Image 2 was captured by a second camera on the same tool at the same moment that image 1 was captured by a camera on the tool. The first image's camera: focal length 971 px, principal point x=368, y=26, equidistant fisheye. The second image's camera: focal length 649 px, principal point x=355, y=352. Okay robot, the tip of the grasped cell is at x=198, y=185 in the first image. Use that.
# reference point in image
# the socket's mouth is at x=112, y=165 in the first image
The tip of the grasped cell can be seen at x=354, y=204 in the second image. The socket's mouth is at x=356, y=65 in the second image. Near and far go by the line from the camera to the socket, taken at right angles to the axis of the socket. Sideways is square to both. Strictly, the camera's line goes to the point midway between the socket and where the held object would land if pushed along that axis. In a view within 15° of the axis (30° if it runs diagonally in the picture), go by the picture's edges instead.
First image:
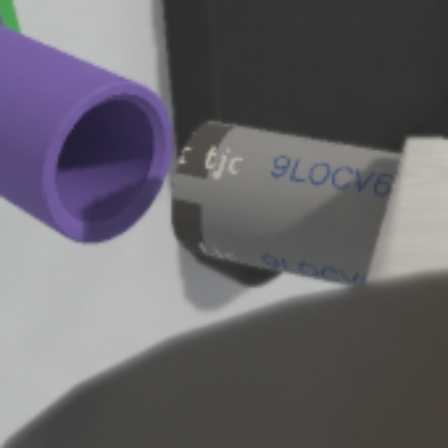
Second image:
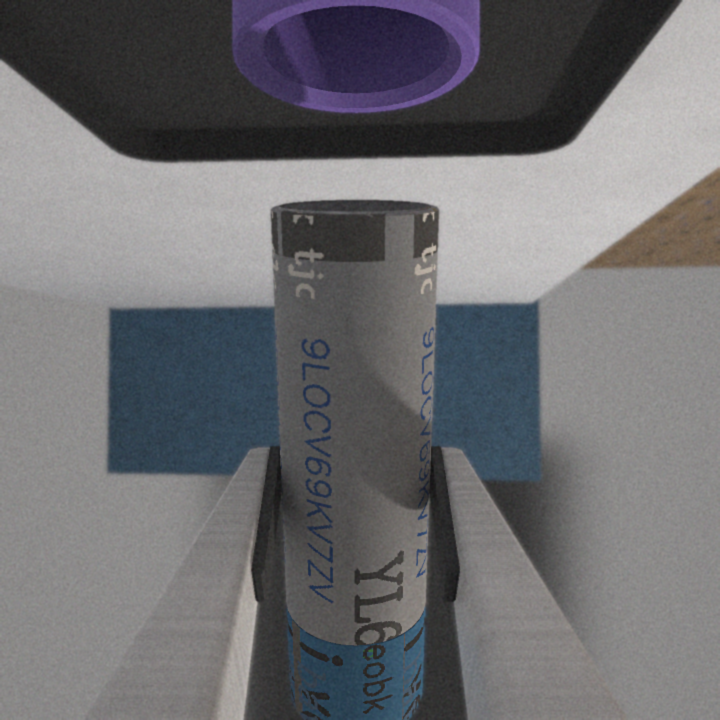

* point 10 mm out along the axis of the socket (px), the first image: x=159, y=188
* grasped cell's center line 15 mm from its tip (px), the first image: x=300, y=206
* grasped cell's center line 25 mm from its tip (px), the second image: x=355, y=417
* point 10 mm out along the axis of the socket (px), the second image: x=356, y=161
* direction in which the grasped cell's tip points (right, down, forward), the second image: [0.00, -0.95, -0.30]
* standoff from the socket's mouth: 13 mm
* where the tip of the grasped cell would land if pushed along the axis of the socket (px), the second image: x=354, y=84
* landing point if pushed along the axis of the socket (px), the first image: x=134, y=155
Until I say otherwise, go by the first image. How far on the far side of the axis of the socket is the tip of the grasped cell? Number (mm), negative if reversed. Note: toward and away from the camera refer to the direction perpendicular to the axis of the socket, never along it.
3
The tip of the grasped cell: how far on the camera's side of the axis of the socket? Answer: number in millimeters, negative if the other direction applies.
-3
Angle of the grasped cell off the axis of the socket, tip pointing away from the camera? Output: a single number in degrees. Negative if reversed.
-14.9
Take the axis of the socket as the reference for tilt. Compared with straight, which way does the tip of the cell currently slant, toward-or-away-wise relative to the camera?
Toward the camera
